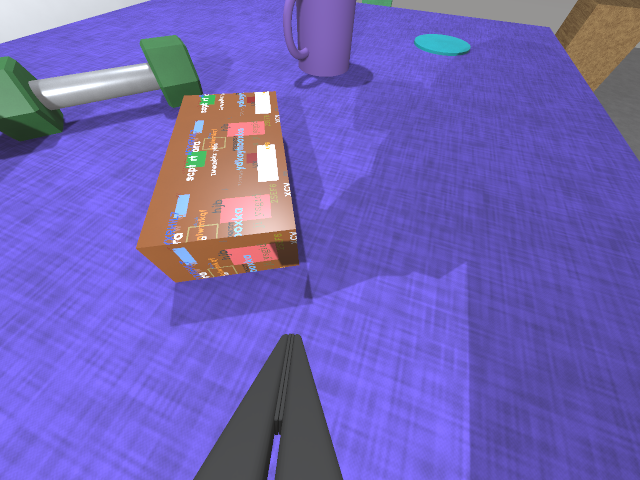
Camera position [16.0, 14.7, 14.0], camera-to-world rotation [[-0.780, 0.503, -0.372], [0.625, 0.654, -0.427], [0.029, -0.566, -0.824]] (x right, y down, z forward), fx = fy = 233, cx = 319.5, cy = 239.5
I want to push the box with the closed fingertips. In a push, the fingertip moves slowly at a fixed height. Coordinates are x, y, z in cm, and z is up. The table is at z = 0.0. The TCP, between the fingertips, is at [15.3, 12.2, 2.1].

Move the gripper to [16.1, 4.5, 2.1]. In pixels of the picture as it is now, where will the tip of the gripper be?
[208, 242]

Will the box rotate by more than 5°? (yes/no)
yes
